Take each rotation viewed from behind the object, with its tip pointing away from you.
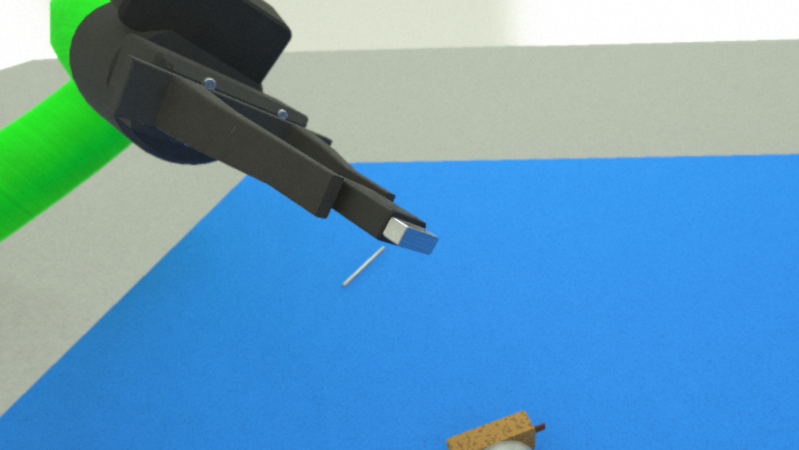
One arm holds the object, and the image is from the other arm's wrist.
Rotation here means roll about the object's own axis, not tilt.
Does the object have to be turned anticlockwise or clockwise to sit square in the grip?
Clockwise
